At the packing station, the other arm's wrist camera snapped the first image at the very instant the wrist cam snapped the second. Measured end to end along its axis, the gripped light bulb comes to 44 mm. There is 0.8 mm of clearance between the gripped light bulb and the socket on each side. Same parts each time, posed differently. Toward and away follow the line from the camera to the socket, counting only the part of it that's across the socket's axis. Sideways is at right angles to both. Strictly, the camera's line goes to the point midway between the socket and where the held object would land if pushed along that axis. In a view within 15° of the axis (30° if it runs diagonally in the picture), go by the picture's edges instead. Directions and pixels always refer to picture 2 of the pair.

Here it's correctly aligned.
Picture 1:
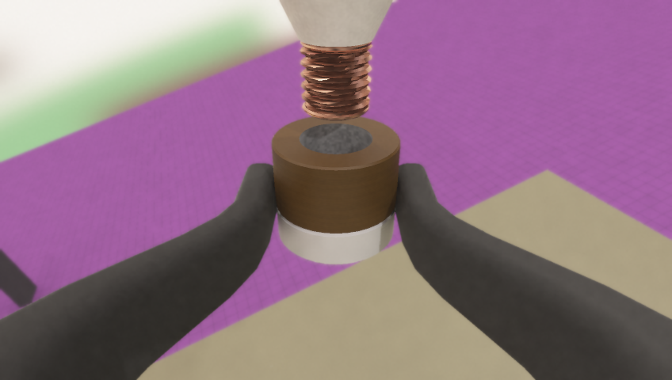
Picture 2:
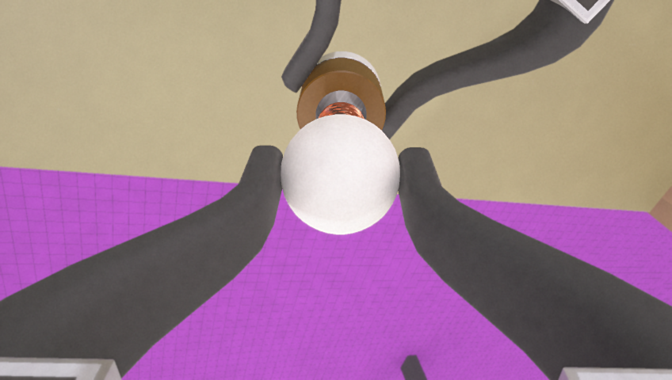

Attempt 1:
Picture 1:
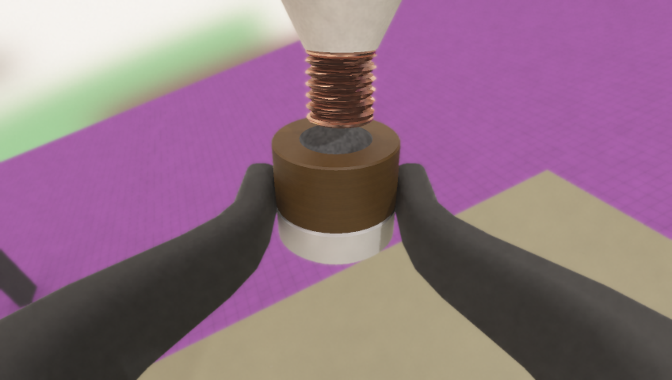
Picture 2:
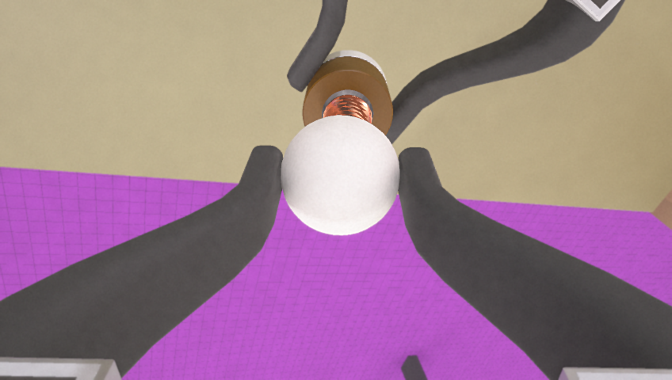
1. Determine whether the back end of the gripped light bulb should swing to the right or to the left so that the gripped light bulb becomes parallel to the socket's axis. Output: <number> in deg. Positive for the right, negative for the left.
4
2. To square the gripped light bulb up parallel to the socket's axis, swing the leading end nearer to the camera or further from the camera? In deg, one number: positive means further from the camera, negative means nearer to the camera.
5
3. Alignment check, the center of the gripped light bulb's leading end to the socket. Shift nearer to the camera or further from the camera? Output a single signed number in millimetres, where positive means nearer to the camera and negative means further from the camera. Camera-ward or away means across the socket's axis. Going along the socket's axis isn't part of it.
-1.6
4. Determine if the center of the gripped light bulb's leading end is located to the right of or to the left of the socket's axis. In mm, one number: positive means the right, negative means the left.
0.1
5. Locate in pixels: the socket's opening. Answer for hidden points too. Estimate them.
(347, 115)

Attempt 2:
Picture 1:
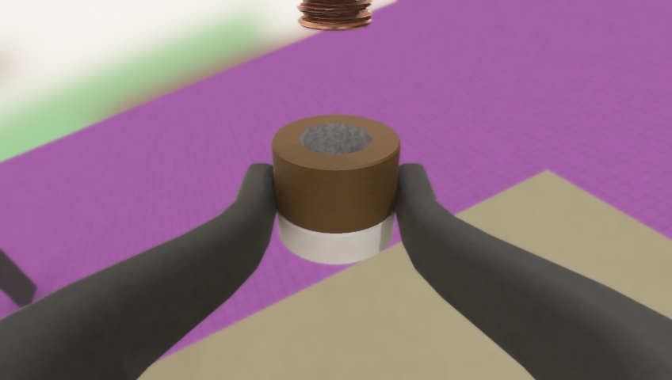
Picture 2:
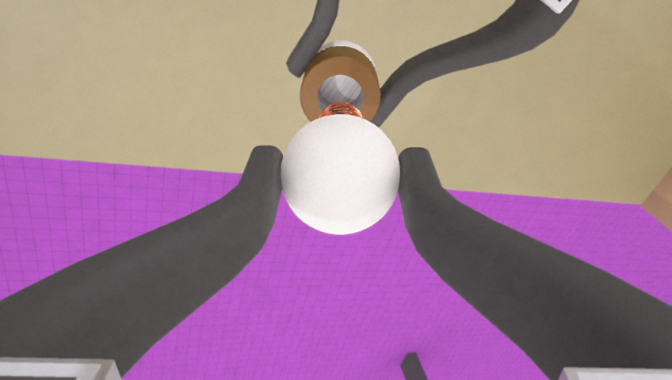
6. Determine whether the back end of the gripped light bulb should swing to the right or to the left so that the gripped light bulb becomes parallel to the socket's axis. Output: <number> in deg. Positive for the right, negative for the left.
0
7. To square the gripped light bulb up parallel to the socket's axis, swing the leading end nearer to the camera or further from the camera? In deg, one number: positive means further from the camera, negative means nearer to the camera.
0
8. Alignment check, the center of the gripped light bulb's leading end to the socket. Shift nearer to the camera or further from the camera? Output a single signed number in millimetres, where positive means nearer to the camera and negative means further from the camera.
-0.2
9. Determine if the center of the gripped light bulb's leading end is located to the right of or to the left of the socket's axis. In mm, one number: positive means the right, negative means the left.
0.4
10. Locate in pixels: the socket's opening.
(340, 97)

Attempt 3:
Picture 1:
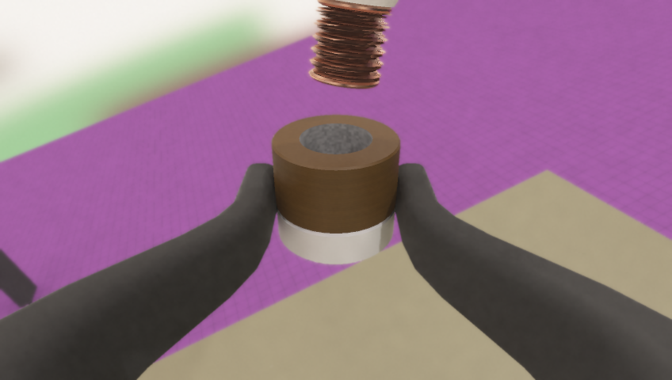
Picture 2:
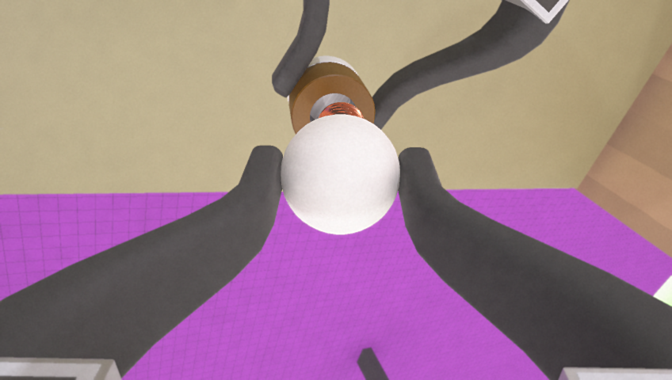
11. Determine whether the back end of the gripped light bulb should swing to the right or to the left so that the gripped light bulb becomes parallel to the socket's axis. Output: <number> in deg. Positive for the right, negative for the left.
9
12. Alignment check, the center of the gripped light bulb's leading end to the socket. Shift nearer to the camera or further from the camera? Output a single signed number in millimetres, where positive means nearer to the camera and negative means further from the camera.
-2.8
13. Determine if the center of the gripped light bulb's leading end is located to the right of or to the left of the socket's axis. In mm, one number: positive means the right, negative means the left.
1.3
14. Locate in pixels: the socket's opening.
(333, 116)

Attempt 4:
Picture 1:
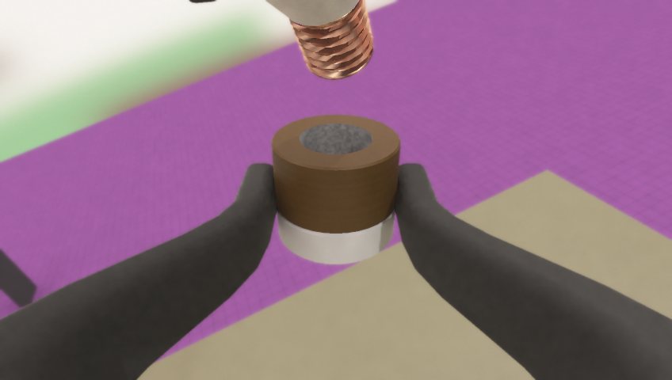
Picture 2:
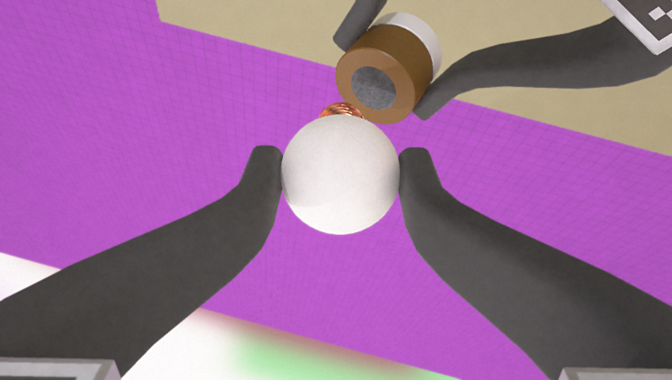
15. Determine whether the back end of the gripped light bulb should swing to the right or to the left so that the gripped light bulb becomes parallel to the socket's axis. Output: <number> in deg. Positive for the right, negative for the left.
-14
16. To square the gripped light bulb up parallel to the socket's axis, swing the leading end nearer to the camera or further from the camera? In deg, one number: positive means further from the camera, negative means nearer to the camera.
-31
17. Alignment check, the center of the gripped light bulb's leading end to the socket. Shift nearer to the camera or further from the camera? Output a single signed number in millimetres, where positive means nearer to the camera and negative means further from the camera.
2.8
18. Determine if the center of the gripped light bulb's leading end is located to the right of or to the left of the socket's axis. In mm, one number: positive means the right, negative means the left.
-0.9
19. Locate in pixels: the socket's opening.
(373, 88)

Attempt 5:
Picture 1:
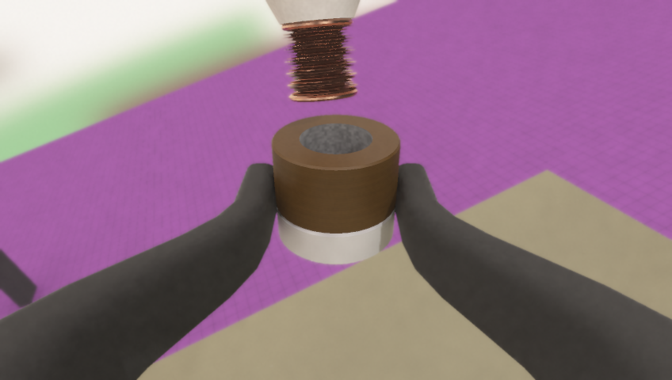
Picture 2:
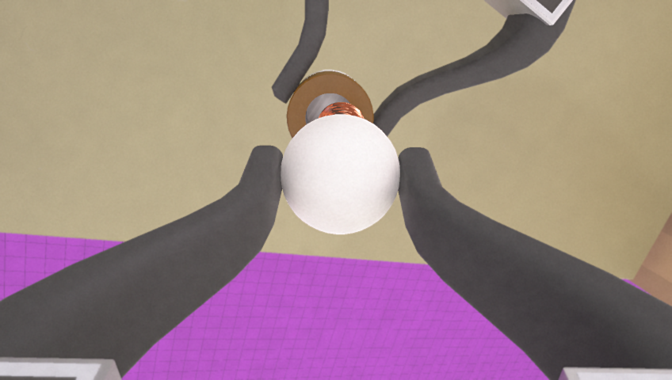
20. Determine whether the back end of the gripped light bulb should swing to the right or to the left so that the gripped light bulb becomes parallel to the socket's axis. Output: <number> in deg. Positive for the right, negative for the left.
3
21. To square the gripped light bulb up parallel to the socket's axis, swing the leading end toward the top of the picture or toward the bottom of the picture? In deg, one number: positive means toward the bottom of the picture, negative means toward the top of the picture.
13
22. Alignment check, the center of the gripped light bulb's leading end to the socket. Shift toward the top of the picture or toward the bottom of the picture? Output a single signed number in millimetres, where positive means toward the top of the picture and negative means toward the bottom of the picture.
0.0
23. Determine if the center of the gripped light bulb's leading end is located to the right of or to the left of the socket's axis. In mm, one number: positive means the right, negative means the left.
2.9
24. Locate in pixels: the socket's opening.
(330, 118)
